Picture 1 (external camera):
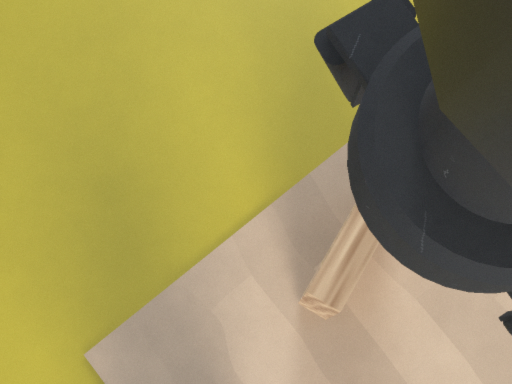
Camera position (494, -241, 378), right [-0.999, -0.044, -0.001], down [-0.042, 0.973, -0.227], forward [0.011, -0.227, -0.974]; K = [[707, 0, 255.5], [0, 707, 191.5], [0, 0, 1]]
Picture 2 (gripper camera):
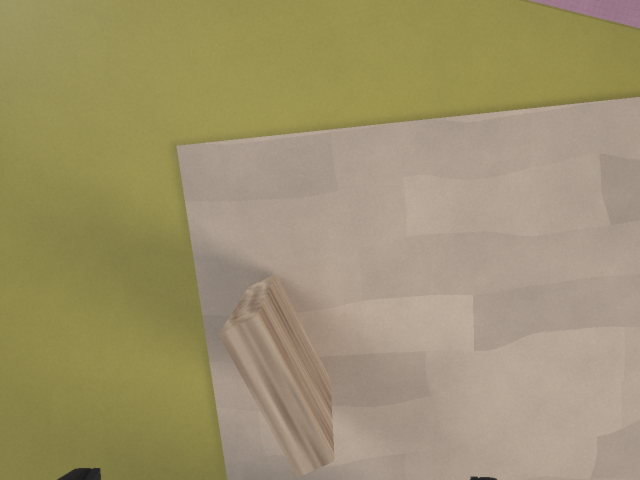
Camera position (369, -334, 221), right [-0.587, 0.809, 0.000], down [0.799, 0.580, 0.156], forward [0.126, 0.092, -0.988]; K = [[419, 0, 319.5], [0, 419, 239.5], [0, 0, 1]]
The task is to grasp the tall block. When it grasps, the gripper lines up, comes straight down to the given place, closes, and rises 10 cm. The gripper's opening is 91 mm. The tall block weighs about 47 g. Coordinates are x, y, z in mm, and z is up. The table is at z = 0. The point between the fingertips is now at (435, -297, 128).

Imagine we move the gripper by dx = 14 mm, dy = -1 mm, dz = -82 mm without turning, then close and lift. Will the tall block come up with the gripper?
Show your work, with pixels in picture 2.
Open fingertips: (178, 366) and (382, 370)
Their height above the table: 46 mm
Way in: clear.
The fingers overlap it by 23 mm from their tips.
Width at the pads: 22 mm
Once gripped, the pads press on it about 15° from head-on.
Weight: about 47 g
Center of mass: (285, 361), 3 mm horizontally from the middle of where it's gripped
The pads can hold that.
Answer: Yes
